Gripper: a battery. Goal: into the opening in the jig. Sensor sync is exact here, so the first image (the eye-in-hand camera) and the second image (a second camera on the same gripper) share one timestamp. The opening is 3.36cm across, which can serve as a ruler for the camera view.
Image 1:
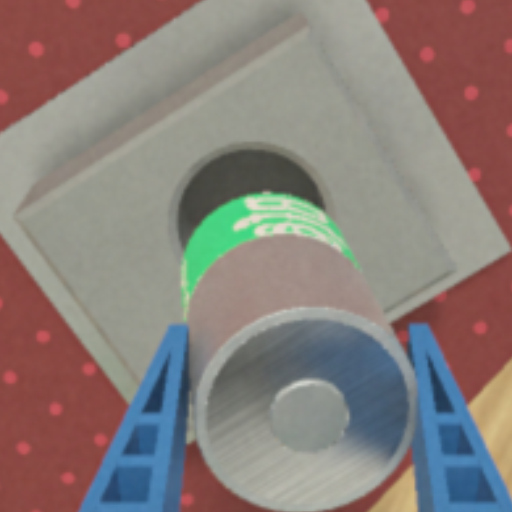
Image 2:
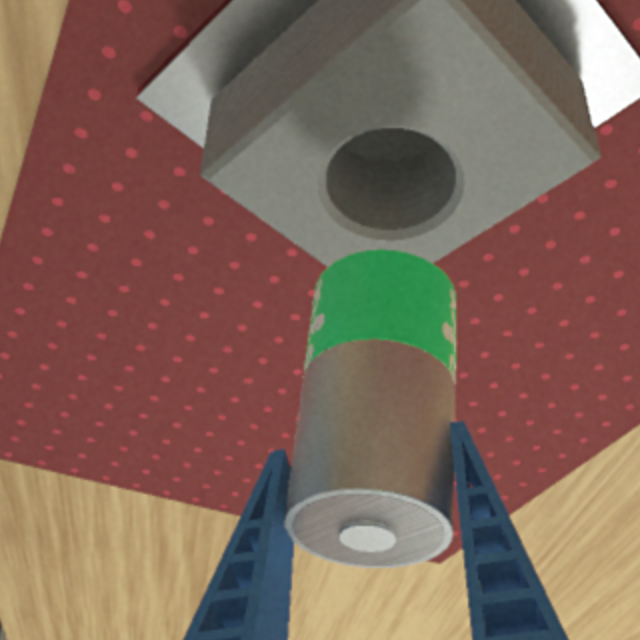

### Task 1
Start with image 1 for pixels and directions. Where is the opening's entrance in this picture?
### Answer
(252, 225)
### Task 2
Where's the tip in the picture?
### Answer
(266, 275)
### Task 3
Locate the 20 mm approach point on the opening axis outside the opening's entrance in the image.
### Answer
(254, 251)
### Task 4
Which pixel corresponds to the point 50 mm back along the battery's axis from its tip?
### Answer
(298, 383)
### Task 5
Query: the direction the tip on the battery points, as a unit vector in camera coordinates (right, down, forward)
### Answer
[-0.12, -0.36, 0.93]
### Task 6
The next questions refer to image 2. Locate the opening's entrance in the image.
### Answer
(390, 187)
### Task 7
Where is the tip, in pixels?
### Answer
(385, 299)
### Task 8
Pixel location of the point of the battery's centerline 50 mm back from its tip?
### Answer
(371, 484)
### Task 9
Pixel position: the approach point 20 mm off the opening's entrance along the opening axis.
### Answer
(392, 243)
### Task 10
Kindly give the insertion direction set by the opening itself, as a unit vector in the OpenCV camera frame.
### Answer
[-0.01, -0.83, 0.55]
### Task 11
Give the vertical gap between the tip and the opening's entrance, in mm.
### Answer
37.4 mm
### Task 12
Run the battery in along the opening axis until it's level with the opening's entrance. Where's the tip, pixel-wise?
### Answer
(383, 189)
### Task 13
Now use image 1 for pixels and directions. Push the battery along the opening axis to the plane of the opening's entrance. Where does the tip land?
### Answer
(261, 223)
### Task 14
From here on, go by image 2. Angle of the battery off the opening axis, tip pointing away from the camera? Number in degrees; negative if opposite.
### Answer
1
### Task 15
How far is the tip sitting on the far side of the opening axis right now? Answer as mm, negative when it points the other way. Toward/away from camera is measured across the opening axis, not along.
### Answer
0.6
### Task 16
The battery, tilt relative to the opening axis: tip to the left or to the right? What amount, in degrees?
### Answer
right, 4°
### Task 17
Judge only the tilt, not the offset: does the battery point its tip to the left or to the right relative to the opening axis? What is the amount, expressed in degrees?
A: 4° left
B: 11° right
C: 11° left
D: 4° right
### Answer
D
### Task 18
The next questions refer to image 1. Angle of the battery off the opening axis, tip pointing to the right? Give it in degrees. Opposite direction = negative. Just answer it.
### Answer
-4
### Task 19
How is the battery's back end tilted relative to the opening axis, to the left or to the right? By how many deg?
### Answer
right, 4°
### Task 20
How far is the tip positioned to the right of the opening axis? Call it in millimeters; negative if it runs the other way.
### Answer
2.1
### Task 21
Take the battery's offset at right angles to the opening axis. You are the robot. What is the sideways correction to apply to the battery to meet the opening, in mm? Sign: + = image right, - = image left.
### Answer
-2.1 mm
